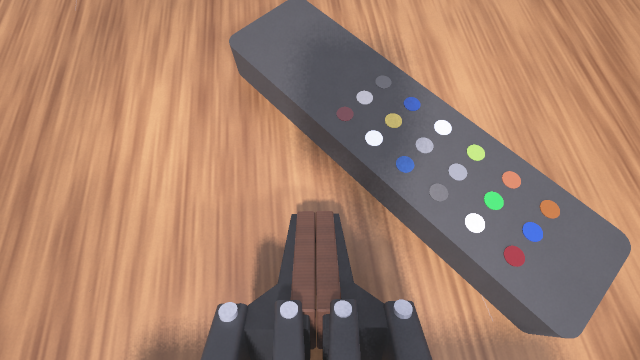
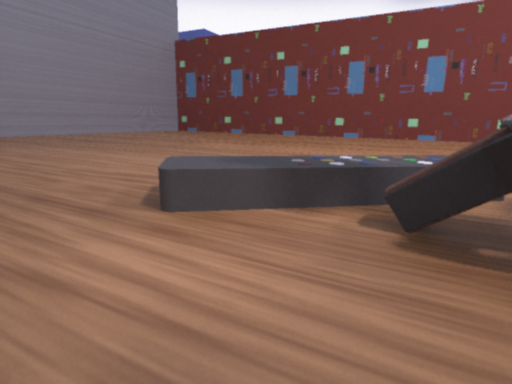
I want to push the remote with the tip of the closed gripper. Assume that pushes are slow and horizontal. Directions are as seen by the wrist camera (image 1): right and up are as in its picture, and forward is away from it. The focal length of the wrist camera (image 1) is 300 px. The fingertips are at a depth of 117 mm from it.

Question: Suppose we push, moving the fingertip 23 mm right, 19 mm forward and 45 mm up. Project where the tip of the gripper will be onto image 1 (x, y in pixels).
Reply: (365, 122)

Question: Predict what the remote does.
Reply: It slides, and turns clockwise by about 15° (seen from above).

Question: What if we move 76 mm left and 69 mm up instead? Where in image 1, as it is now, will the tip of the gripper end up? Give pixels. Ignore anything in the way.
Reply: (118, 51)

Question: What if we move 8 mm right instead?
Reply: (336, 228)

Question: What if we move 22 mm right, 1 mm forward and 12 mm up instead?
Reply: (370, 197)
